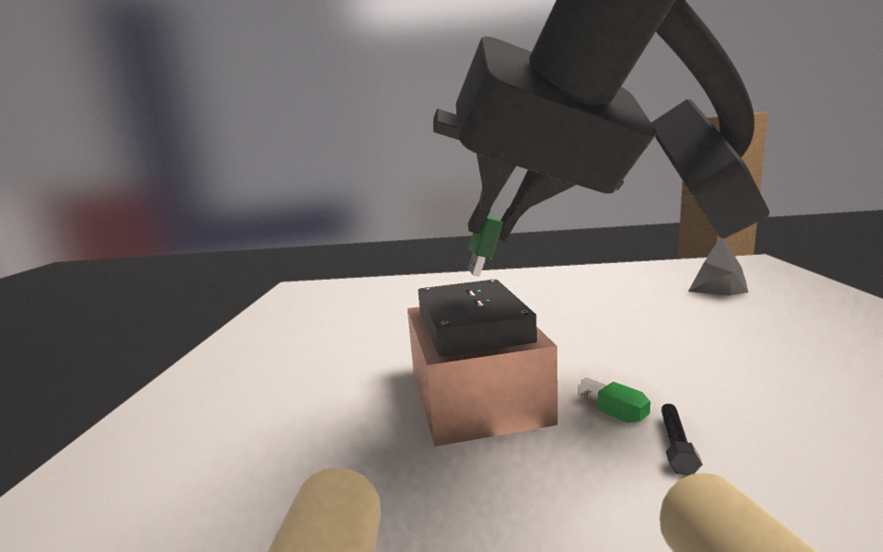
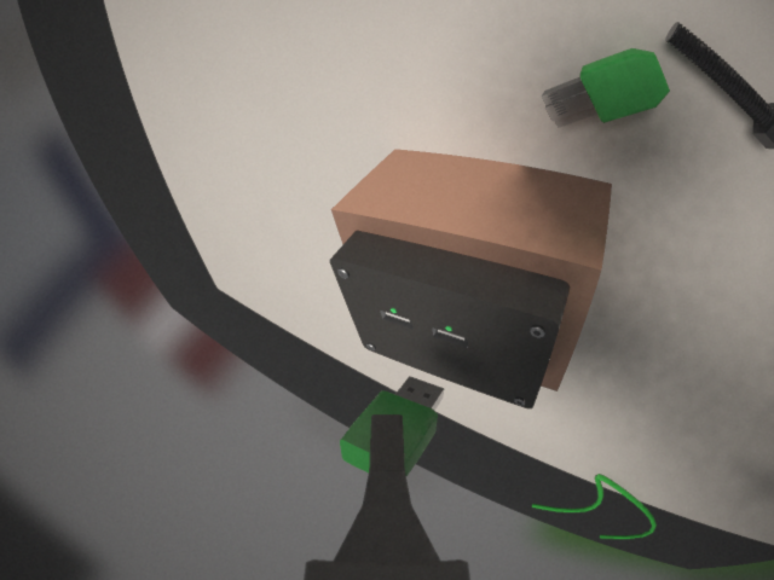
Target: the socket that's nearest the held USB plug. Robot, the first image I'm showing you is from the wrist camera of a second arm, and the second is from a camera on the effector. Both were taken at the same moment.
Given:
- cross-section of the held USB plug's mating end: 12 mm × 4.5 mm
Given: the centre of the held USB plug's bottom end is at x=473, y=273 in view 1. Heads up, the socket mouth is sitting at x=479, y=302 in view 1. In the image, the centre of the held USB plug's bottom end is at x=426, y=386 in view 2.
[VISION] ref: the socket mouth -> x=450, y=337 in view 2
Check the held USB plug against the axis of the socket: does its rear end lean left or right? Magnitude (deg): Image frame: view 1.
Right, 21°
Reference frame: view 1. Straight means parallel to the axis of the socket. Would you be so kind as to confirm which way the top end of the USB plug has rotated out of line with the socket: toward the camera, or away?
Away
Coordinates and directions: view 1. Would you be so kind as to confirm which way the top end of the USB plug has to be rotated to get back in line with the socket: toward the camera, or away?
Toward
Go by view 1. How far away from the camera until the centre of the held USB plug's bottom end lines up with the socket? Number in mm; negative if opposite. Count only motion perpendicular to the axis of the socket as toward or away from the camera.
0.6
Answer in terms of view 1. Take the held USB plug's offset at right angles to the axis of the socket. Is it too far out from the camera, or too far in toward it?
Too far in toward the camera, 0.6 mm.
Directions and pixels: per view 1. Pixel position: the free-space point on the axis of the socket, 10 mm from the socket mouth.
x=478, y=286
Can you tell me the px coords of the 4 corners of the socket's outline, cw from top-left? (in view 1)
x=472, y=299, x=480, y=298, x=486, y=305, x=477, y=306
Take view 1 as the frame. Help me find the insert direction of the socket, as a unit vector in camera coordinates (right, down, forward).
[0.07, 0.96, 0.27]
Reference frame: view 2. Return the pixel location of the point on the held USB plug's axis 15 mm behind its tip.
x=403, y=418
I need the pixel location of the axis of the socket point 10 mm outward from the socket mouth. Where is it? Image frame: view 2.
x=436, y=361
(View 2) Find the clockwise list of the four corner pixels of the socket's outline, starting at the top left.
x=432, y=327, x=467, y=339, x=467, y=348, x=433, y=336
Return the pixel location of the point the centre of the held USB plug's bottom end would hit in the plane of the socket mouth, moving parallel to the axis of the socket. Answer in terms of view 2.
x=450, y=342
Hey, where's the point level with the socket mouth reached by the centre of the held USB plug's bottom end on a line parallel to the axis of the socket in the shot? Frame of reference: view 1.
x=475, y=302
